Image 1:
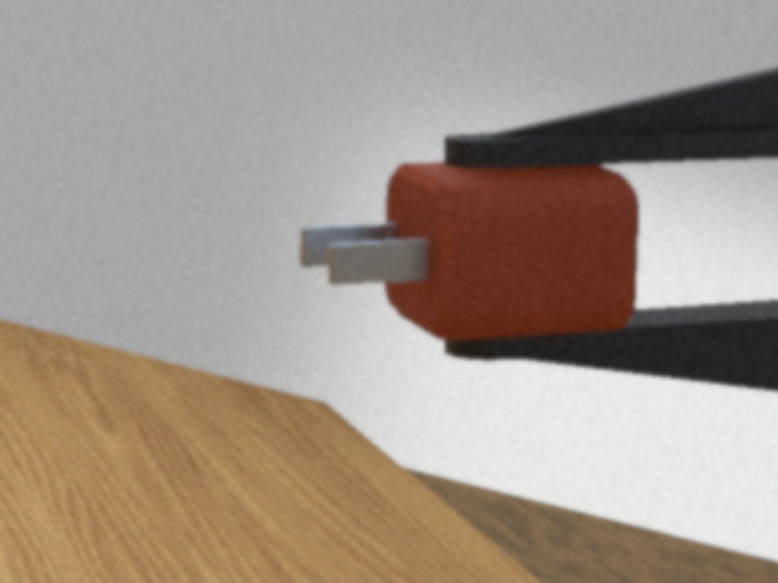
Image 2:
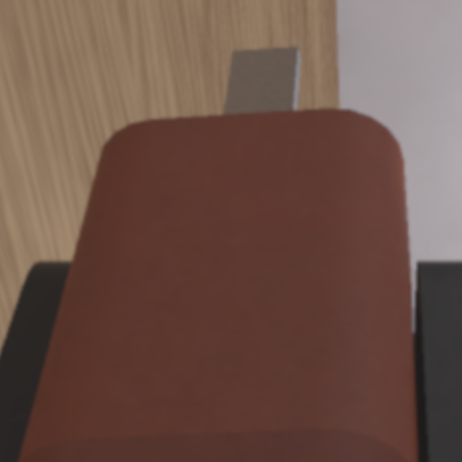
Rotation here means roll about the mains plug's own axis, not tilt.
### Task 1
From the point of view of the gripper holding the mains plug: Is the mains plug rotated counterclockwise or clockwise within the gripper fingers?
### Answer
counterclockwise

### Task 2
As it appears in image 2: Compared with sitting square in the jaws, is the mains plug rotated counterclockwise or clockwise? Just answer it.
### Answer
counterclockwise

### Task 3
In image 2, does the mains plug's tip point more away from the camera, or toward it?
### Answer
away

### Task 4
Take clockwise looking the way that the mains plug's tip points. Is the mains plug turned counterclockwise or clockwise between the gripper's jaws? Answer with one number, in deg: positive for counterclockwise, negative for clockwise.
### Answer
4
